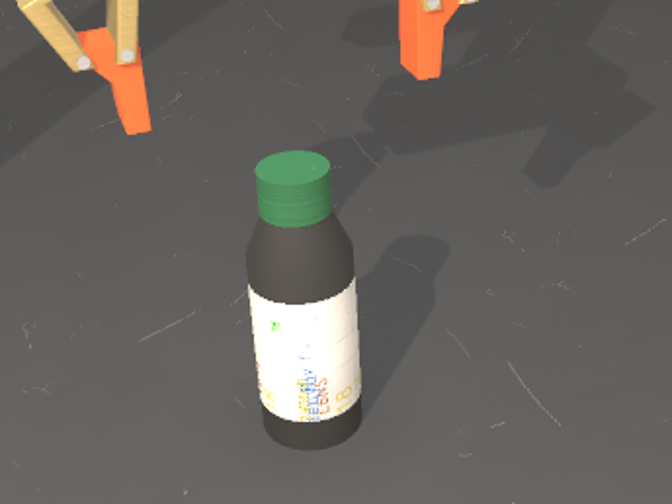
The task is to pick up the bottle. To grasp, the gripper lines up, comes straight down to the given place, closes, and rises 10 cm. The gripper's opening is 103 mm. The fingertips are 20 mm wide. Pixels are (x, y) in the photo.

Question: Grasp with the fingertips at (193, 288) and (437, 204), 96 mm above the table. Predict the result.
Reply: It slips out as the fingers close.
